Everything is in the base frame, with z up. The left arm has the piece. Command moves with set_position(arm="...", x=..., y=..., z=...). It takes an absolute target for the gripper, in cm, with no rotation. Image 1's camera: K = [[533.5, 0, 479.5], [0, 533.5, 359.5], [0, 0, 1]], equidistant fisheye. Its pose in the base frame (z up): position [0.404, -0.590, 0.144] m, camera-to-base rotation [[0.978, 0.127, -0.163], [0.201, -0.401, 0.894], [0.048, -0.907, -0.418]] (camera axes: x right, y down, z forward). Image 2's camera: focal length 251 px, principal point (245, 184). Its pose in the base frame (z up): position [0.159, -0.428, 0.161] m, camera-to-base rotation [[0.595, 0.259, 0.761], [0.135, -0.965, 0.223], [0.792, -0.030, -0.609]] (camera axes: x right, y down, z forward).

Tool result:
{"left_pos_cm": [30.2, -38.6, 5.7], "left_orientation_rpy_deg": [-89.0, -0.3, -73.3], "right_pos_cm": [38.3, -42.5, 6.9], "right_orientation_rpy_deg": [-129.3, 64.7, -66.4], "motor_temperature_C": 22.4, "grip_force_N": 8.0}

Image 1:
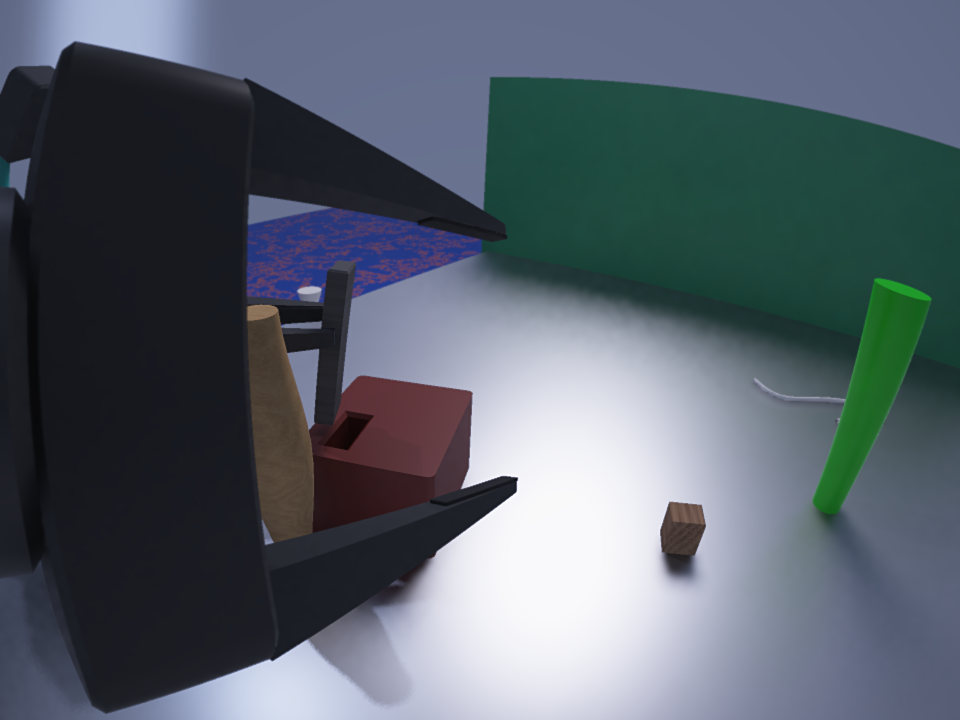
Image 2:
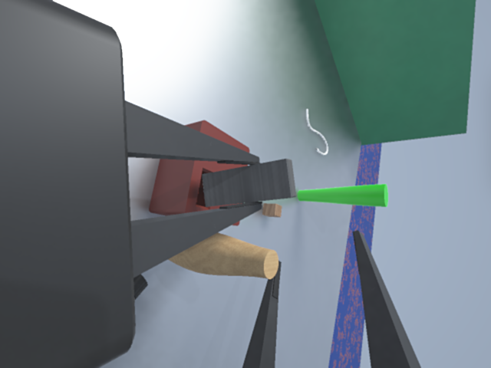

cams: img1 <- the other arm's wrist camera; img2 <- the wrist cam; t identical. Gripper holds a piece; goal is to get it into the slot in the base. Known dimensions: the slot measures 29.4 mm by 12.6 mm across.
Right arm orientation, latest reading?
[-129.3, 64.7, -66.4]
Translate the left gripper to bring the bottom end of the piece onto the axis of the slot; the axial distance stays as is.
set_position(arm="left", x=31.0, y=-38.3, z=5.7)
